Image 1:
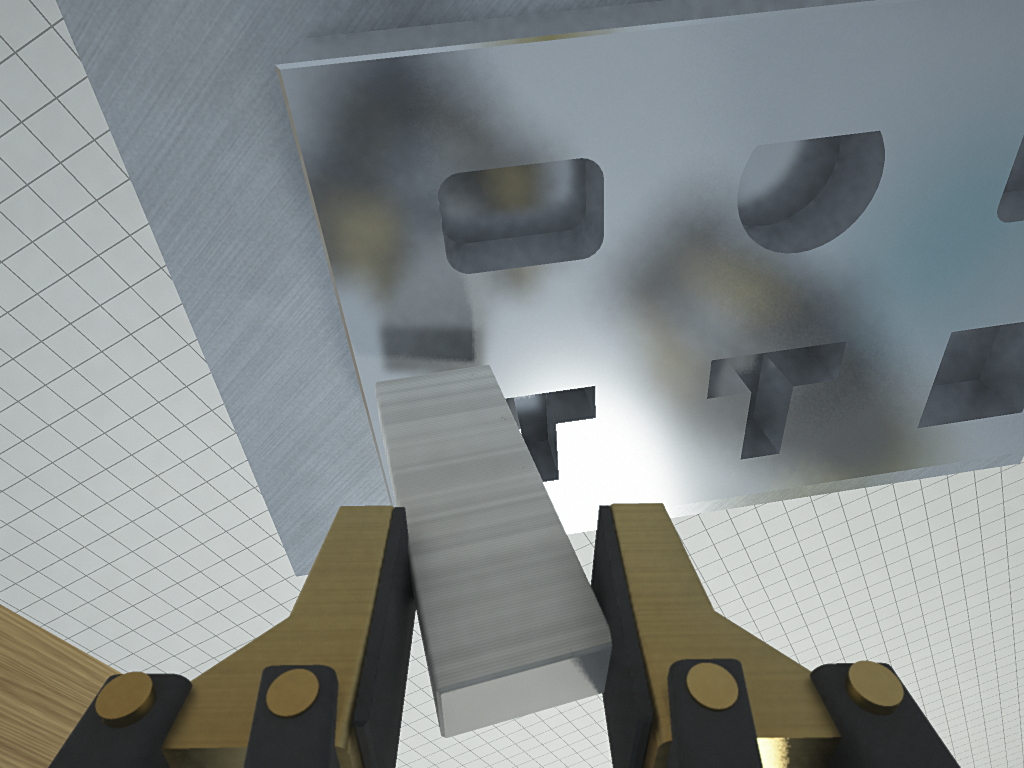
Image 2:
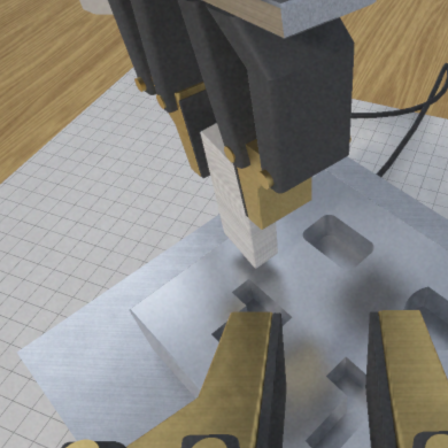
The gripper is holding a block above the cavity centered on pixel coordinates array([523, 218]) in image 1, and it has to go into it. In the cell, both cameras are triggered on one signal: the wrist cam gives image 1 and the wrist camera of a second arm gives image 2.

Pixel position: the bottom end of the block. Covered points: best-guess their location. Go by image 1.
(434, 395)

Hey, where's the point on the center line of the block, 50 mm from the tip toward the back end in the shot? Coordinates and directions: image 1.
(509, 630)

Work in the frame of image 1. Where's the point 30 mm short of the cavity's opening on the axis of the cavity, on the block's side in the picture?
(556, 296)

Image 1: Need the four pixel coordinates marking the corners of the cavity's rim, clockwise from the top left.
(434, 175), (604, 155), (603, 256), (449, 276)

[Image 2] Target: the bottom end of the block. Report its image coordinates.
(250, 242)

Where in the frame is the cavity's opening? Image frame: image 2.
(338, 240)

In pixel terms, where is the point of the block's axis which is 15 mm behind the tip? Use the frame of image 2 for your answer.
(247, 222)

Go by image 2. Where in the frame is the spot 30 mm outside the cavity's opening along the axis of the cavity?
(338, 190)

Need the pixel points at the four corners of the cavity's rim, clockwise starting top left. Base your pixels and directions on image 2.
(298, 235), (328, 211), (378, 246), (348, 273)

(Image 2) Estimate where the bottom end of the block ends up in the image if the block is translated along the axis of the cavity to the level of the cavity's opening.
(253, 254)

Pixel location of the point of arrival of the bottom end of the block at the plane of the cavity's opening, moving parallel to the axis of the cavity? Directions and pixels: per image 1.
(433, 372)

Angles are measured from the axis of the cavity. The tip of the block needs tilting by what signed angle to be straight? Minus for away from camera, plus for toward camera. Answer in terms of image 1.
-3.7°

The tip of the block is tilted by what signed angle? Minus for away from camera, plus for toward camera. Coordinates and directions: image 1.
+3.7°

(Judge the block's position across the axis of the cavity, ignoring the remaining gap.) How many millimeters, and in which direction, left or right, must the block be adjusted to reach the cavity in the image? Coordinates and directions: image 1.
21 mm, right

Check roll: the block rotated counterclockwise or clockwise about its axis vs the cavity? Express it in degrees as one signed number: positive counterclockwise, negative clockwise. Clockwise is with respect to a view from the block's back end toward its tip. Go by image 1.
-4.9

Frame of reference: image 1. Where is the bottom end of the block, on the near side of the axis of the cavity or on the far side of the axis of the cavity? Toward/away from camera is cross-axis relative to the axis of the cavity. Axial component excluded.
far side

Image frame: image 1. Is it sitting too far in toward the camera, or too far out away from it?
Too far out away from it

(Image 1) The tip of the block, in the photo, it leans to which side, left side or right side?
left
